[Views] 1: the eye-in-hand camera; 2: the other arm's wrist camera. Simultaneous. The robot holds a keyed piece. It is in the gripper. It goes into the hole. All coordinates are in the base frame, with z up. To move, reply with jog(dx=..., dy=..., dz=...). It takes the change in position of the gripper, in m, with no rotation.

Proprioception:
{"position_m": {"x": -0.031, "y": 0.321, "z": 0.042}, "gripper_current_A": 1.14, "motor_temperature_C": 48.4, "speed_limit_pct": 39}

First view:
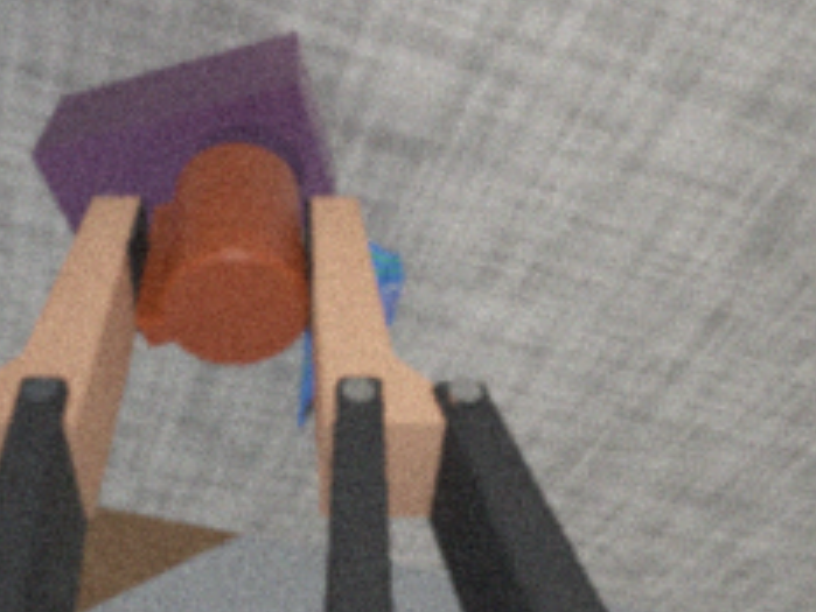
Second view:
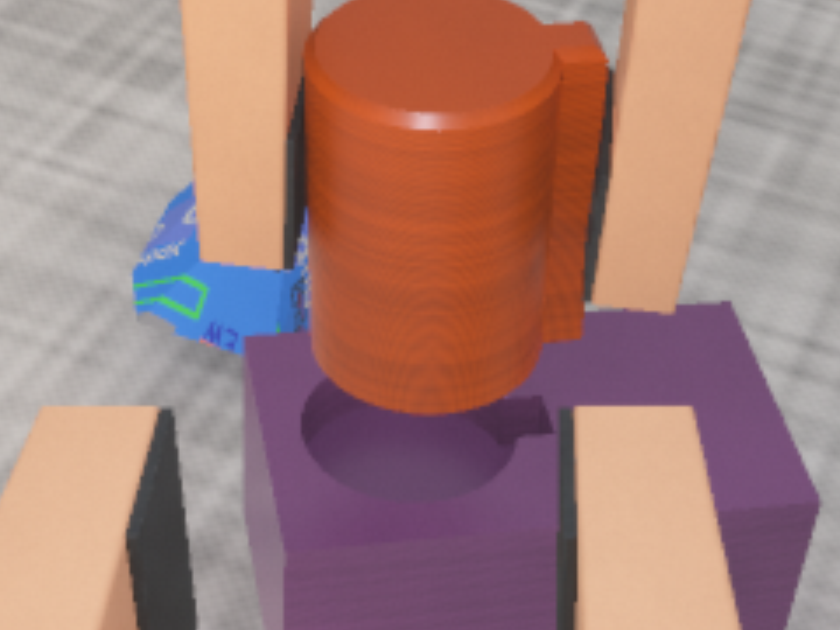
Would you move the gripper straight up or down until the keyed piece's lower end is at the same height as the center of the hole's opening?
jog(dx=0.000, dy=0.000, dz=-0.019)

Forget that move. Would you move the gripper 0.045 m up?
jog(dx=0.000, dy=0.000, dz=0.045)
